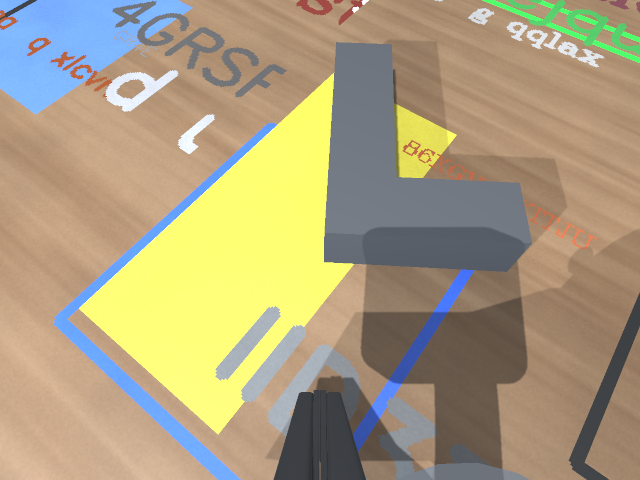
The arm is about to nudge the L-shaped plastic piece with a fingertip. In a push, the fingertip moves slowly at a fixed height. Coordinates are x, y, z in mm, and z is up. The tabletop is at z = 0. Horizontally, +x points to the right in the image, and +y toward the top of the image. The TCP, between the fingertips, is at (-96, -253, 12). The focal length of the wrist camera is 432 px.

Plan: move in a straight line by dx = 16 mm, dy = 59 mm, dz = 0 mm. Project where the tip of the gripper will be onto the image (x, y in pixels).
(374, 201)

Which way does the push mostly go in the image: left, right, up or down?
up

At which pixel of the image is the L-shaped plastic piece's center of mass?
(386, 167)

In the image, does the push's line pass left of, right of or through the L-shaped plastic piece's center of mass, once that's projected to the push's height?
Through it

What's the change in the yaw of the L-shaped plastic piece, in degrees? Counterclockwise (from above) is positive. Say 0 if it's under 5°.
0

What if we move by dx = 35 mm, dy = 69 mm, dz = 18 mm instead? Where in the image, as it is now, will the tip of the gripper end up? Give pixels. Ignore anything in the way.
(447, 132)

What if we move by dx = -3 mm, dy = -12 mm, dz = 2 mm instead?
(305, 473)

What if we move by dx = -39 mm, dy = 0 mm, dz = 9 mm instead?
(135, 406)

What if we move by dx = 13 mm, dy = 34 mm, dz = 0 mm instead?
(368, 276)
